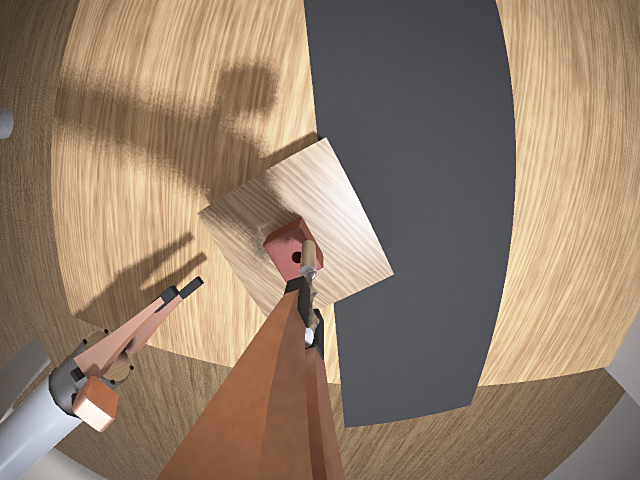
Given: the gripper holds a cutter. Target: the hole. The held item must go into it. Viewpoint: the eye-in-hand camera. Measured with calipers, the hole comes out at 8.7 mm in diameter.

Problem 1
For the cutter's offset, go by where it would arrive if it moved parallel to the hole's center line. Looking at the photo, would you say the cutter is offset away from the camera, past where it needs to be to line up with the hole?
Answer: No
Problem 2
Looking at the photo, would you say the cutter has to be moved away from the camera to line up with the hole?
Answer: Yes
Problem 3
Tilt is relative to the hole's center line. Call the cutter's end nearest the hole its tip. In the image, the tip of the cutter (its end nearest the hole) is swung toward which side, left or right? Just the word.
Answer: left
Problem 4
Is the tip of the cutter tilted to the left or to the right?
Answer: The tip is tilted to the left.
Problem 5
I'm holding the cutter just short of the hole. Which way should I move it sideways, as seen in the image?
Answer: Left.
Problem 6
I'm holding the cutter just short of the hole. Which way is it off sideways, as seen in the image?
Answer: Right.
